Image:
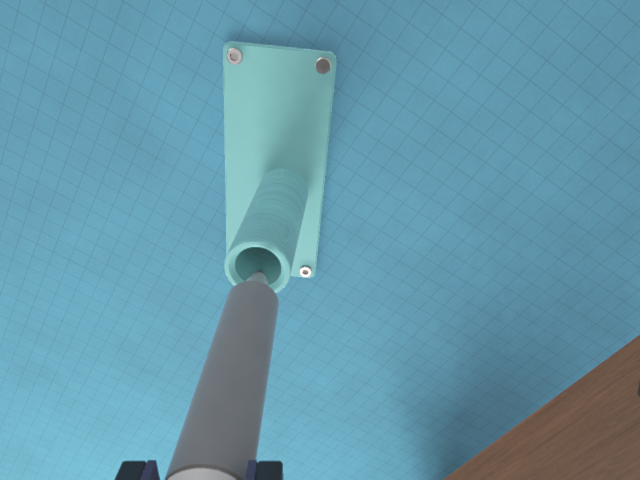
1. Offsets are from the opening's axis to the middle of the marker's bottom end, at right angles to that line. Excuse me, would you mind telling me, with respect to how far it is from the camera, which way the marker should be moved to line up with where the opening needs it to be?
Farther from the camera

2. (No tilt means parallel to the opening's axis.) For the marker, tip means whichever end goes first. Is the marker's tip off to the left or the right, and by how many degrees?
The left, 2°

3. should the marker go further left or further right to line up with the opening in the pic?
further left

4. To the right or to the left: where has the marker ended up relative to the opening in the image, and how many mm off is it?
To the right, 1.3 mm

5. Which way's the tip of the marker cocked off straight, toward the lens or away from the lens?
Away
